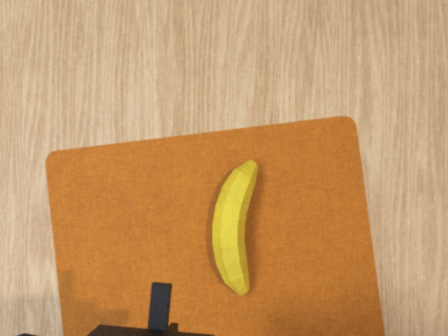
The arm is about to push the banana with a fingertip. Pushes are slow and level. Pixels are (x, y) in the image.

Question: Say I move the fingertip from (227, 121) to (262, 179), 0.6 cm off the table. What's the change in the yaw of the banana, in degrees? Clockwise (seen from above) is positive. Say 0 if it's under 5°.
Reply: 17
